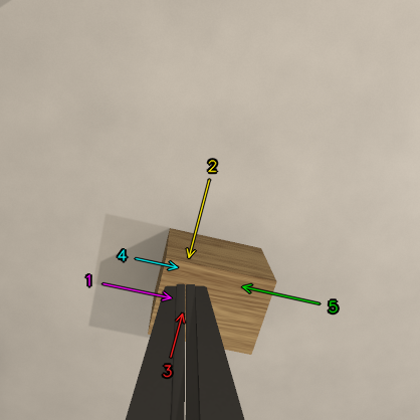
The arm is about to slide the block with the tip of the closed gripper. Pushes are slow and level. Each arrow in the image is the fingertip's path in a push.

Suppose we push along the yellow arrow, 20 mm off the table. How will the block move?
It slides, and turns counterclockwise by about 20° (seen from above).
